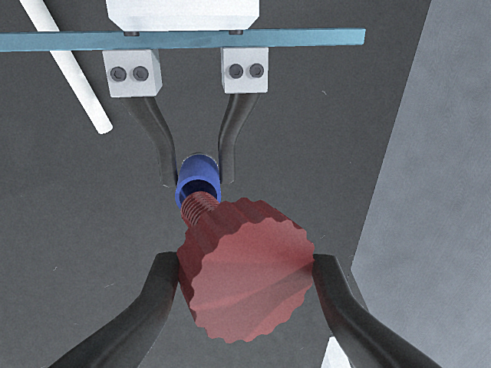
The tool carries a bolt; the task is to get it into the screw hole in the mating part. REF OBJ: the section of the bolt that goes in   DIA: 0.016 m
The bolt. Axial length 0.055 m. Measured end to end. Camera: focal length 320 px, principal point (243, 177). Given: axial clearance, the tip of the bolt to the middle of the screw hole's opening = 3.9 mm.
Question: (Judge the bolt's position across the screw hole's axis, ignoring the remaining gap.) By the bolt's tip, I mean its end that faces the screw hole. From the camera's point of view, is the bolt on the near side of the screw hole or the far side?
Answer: The far side.
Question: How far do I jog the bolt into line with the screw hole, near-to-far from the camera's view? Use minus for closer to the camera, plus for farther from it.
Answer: -3.4 mm
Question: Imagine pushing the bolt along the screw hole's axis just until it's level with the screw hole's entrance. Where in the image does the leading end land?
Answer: (198, 204)
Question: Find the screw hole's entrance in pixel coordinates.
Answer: (198, 196)
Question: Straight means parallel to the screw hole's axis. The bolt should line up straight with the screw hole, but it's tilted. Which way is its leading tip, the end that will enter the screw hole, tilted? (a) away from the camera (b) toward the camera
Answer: a
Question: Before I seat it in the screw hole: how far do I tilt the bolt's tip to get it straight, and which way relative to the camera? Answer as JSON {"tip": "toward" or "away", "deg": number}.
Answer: {"tip": "toward", "deg": 5}
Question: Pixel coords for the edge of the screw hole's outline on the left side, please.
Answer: (179, 196)
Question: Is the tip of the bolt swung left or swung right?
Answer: It's swung left.
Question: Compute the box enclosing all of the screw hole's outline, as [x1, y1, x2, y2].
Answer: [179, 179, 217, 213]
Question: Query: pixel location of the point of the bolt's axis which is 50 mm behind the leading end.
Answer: (249, 272)
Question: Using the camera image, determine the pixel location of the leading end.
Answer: (198, 208)
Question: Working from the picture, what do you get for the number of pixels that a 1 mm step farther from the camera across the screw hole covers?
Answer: 2.1
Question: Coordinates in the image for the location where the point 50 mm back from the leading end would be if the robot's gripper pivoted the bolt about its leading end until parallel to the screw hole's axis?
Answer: (194, 291)
